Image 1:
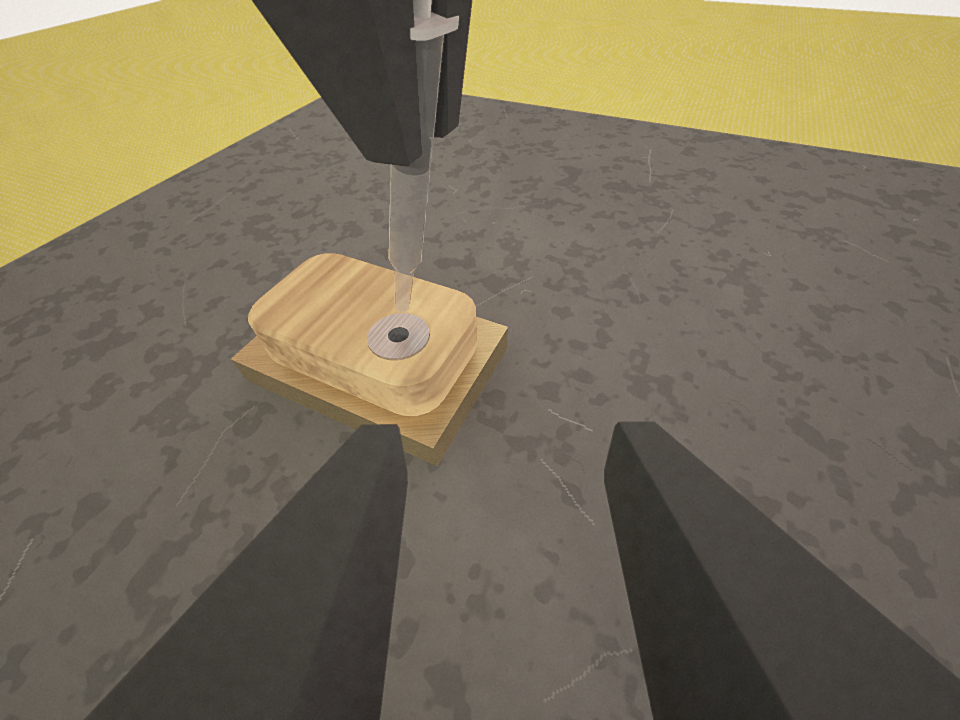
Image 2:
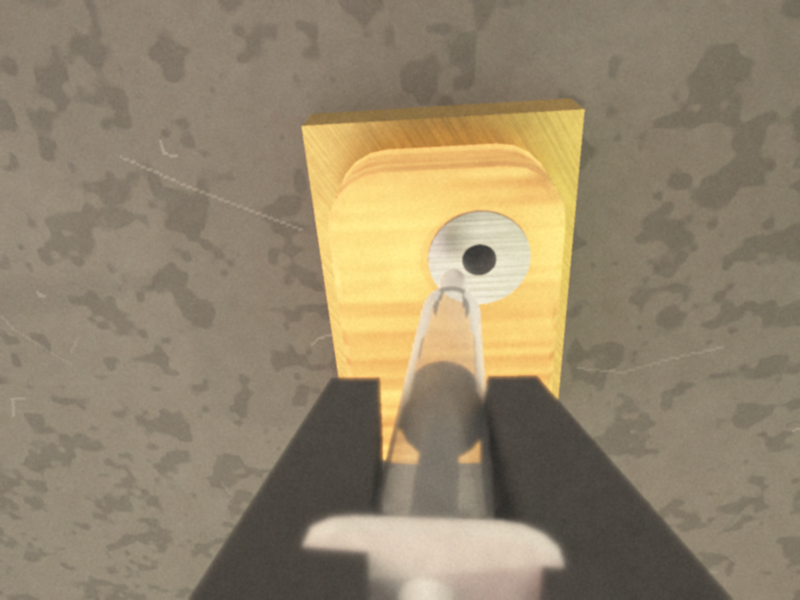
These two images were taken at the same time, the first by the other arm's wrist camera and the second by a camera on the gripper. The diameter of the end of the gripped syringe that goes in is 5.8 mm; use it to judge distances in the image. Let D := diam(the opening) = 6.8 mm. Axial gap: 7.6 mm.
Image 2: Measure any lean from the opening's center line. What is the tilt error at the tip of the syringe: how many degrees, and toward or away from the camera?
12.2° away from the camera
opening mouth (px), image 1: (398, 334)
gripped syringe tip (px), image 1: (402, 306)
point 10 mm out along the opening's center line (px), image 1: (392, 311)
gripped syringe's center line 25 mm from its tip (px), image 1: (406, 239)
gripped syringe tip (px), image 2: (453, 281)
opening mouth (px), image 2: (479, 260)
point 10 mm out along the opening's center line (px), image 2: (483, 284)
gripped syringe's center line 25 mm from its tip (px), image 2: (449, 328)
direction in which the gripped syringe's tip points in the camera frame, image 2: [0.11, -0.30, 0.95]
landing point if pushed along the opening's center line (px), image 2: (452, 263)
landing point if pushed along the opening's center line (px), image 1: (406, 323)
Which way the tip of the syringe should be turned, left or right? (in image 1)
It should be turned to the right.
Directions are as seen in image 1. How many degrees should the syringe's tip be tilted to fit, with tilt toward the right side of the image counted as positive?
11.2°
